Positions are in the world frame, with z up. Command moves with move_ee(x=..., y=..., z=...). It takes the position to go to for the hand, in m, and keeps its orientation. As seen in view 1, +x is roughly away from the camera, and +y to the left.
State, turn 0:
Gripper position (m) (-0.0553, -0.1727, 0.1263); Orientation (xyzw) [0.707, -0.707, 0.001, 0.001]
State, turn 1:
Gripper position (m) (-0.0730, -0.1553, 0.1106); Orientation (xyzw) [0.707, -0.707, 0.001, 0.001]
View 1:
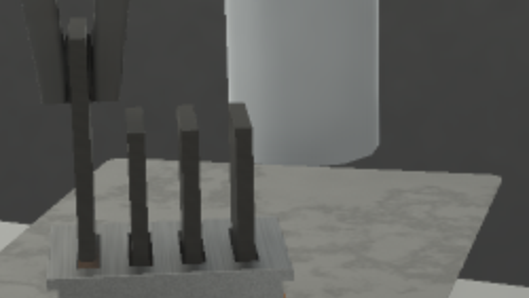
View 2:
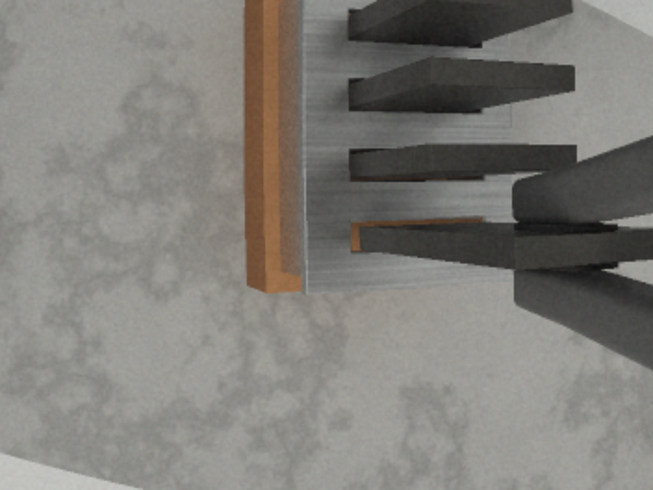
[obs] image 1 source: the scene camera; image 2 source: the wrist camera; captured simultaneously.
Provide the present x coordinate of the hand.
-0.0730 m
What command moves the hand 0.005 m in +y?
move_ee(x=-0.0730, y=-0.1503, z=0.1106)
